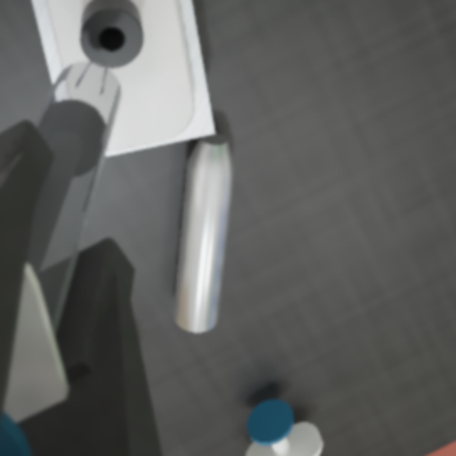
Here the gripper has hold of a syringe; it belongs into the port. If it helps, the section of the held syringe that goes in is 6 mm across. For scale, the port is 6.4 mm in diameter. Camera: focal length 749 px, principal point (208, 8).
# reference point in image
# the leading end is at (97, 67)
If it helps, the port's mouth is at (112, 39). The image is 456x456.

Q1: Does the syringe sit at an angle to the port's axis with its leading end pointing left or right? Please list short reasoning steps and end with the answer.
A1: Leading end at (97, 67)
50 mm back along its center line: (54, 175)
If it were straight, that would be at (96, 178)
The difference has a component of 42.0 px left
At about 6.14 px/mm, that's 42.0 / 6.14 = 6.8 mm
Its tail end leans asin(6.8 / 50) = 8° that way, so its leading end points right
So: right

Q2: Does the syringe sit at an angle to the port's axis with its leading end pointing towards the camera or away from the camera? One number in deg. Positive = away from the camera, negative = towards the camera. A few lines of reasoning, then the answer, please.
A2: If it were straight, the syringe would be seen about 22° from end-on
It's seen about 22° from end-on
Its tail end leans 22 - 22 = 0°
So: 0

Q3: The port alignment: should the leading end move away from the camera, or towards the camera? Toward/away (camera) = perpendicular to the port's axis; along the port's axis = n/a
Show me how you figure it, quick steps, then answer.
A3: Leading end at (97, 67), port at (112, 39)
Gap along the axis ≈ 6.9 mm
Pushed straight in, it lands at (98, 56)
Its miss has a component of 17.0 px away from the camera
Scale that way ≈ 3.96 px/mm
Offset = 17.0 / 3.96 = 4.3 mm
So: towards

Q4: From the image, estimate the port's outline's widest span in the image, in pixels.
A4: 27 px

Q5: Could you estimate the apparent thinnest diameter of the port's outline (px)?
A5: 25 px

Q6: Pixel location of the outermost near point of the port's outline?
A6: (111, 26)

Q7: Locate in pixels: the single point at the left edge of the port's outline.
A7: (98, 39)

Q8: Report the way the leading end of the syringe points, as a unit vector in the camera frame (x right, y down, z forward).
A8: [0.00, -0.28, 0.96]
